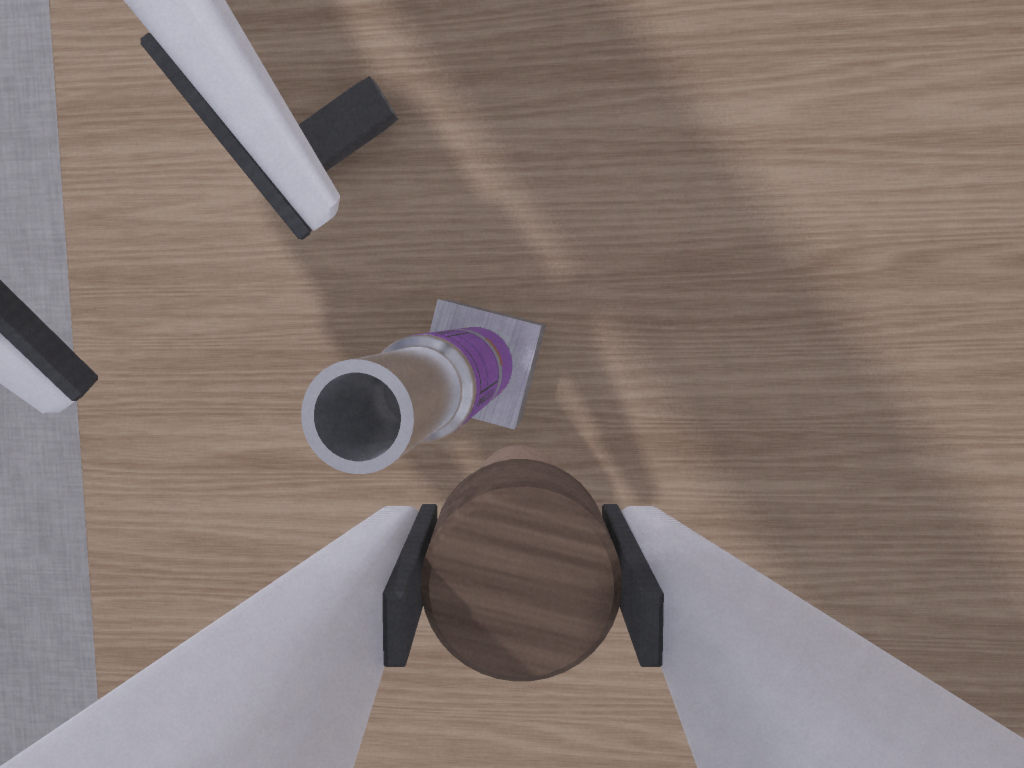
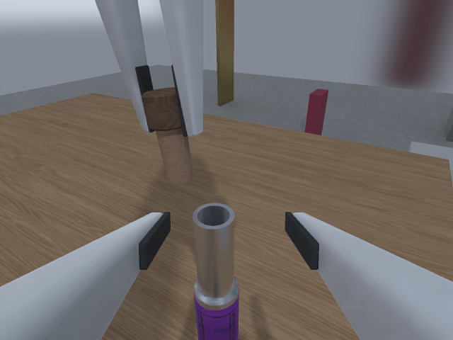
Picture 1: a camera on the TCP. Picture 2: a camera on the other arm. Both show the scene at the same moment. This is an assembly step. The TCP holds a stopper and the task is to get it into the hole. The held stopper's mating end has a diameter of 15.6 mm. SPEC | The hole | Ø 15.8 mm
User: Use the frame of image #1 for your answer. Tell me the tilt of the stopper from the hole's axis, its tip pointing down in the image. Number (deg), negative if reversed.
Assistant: -1
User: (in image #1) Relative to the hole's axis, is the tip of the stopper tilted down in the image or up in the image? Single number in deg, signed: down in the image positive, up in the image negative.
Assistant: -1
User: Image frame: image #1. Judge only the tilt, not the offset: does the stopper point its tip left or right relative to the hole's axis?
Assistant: left
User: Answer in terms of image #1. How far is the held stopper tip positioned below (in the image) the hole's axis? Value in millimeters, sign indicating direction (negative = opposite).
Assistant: 10.2
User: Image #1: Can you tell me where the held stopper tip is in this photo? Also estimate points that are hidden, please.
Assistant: [518, 487]
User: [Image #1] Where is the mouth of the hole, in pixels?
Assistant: [357, 417]
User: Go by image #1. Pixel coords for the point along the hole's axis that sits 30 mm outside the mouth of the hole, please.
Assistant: [291, 446]
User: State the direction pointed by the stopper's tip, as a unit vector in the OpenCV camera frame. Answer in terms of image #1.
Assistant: [0.00, -0.10, 0.99]
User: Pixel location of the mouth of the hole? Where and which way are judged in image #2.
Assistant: [213, 215]
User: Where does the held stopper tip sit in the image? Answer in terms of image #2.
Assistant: [180, 177]
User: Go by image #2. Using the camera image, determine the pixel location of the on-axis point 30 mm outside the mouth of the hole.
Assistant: [211, 159]
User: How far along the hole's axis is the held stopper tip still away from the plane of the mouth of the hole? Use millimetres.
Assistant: 7.0 mm
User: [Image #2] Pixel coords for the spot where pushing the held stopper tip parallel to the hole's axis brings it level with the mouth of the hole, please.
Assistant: [181, 188]
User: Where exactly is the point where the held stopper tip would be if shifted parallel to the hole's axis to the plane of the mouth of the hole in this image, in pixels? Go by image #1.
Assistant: [522, 478]
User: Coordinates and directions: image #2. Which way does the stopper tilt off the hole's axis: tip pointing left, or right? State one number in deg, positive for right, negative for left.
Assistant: 4
